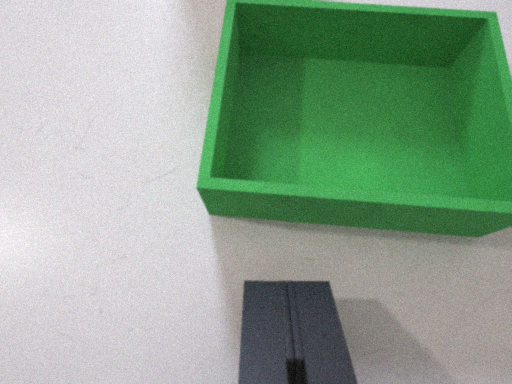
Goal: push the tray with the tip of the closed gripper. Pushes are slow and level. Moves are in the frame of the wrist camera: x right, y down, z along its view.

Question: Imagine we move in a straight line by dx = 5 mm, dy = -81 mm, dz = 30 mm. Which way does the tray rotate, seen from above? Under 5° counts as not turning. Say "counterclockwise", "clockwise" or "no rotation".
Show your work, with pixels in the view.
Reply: The push goes from [284, 304] to [291, 99].
In the view, it goes mostly up.
The center of mass is at [348, 120].
The push's line passes left of the center of mass.
Pushing up, left of the center of mass, turns it clockwise.
Answer: clockwise

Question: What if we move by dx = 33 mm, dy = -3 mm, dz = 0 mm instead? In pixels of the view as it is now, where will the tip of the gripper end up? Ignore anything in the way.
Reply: [378, 294]
